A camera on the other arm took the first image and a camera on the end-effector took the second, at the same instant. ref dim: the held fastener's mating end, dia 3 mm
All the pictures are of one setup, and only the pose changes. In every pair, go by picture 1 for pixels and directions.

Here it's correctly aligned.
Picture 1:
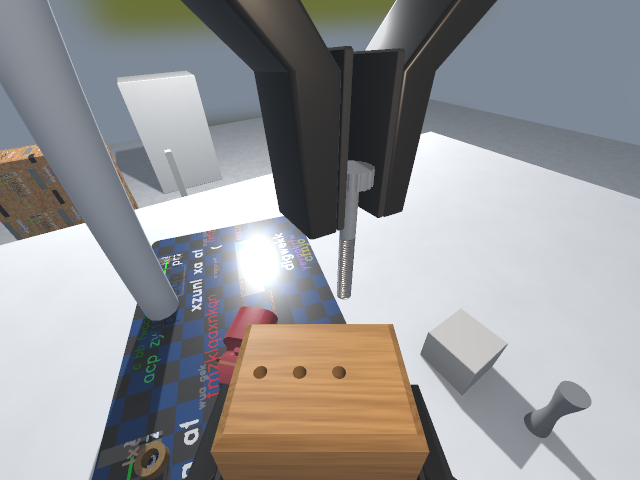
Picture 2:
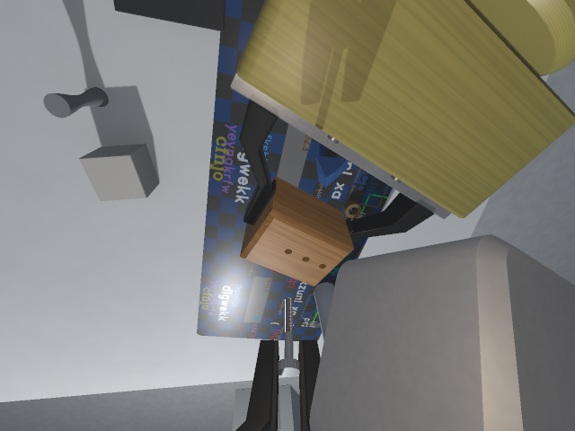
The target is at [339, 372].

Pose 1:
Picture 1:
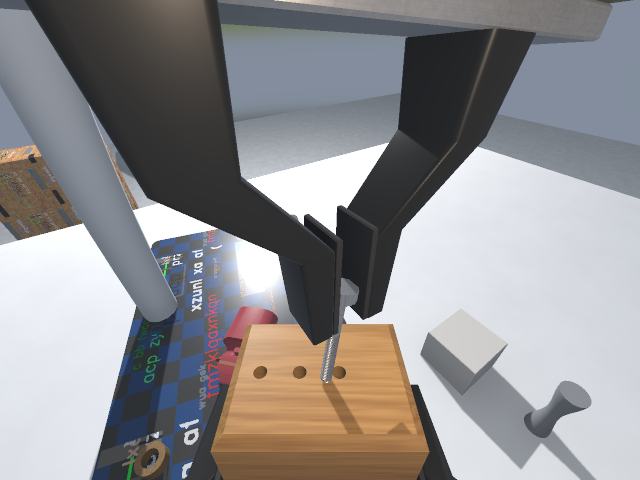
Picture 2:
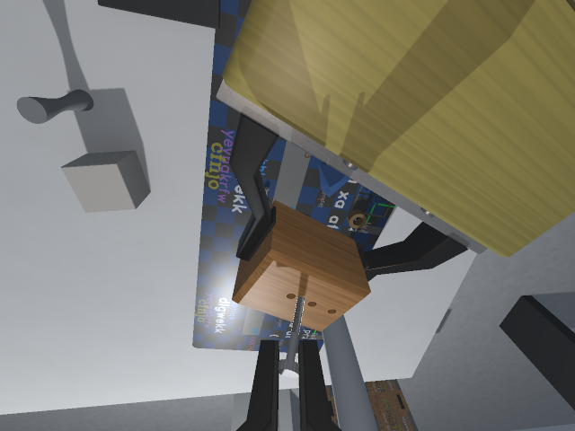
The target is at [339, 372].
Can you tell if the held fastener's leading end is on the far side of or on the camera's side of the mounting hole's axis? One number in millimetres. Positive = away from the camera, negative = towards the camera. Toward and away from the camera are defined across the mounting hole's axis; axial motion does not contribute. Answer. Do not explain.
-2
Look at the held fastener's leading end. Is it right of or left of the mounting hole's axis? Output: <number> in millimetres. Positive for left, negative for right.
3

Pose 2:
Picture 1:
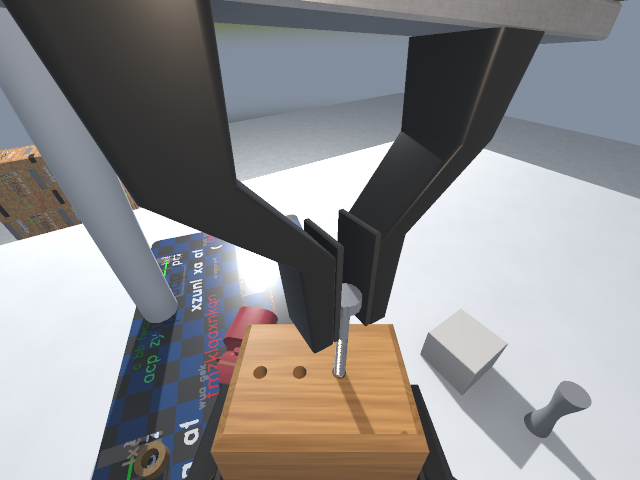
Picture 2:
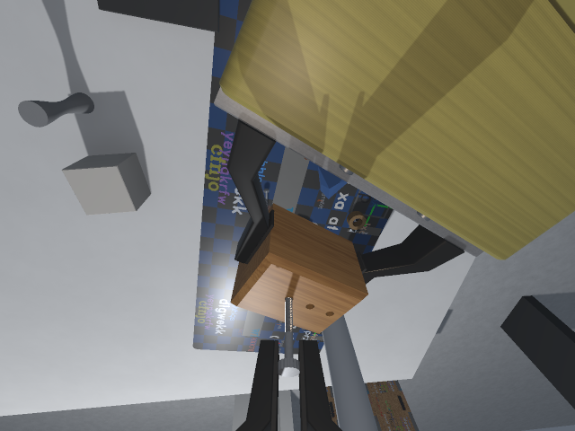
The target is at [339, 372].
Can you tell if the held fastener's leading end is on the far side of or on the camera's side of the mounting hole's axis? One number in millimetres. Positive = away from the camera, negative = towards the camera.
0
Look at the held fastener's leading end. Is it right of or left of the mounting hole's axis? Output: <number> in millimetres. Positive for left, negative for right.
0
